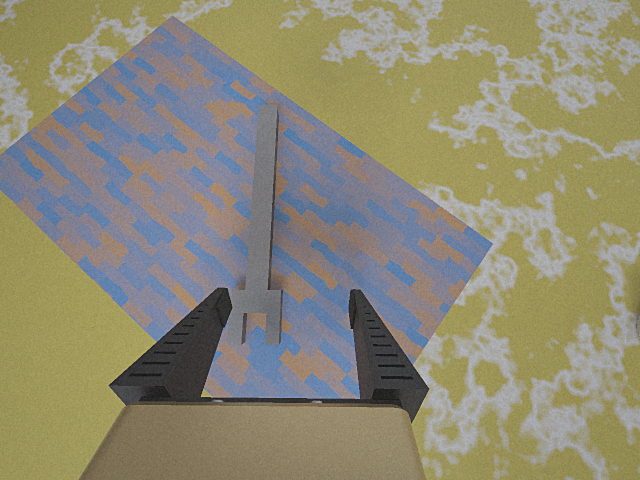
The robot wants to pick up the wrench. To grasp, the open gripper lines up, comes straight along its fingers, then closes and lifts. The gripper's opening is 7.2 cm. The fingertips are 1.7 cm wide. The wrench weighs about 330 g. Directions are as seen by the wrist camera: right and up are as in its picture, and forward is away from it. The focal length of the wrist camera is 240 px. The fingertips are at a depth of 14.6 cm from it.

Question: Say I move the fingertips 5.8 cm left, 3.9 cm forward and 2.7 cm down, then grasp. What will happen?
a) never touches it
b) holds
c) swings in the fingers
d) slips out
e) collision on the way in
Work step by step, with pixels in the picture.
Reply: Open fingertips: [172, 321] and [267, 322]
Their height above the table: 0.7 cm
Way in: a finger hits the wrench at [271, 343].
Answer: e

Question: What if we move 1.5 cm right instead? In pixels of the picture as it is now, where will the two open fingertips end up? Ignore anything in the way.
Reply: [255, 297] and [374, 299]

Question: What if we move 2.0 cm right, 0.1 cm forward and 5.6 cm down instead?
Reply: [264, 389] and [382, 390]

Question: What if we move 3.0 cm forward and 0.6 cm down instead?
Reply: [245, 295] and [343, 296]
